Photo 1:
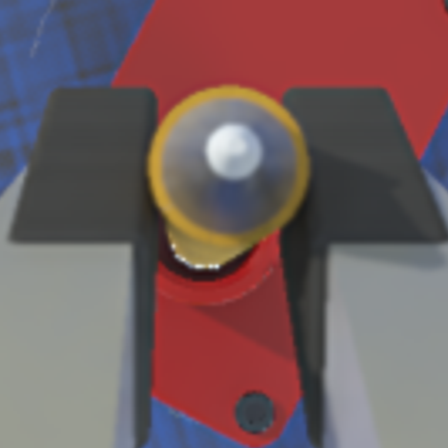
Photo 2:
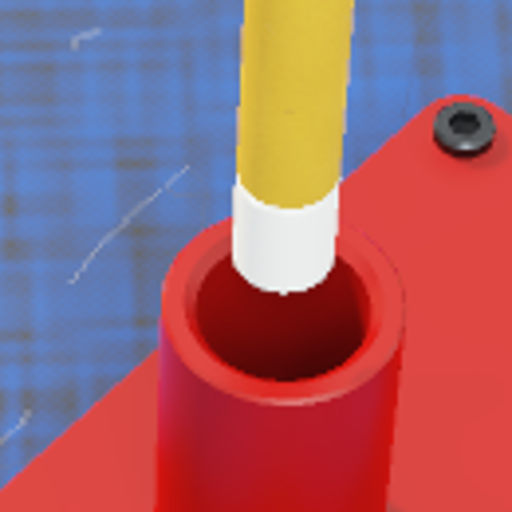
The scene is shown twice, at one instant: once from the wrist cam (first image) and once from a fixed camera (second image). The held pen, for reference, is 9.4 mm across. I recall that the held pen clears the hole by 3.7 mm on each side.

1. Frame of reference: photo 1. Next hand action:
It's lined up and straight, so guide it straight in.
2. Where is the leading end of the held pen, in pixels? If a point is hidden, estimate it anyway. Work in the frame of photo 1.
(204, 232)
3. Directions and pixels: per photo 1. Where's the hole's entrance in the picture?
(204, 221)
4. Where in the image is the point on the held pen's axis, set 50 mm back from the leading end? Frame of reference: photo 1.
(210, 216)
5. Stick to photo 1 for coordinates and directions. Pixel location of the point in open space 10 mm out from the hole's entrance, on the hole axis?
(205, 218)
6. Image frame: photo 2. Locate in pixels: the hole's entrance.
(283, 302)
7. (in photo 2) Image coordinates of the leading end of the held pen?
(282, 258)
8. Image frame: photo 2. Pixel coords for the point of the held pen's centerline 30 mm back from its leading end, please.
(295, 51)
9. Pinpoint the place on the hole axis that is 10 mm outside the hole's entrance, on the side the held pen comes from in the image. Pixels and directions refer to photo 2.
(288, 238)
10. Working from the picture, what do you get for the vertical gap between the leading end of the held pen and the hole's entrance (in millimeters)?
9.4 mm
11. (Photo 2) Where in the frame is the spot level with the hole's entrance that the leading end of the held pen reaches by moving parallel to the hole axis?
(278, 318)
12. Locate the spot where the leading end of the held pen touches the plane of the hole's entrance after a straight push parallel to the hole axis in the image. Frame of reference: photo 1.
(203, 234)
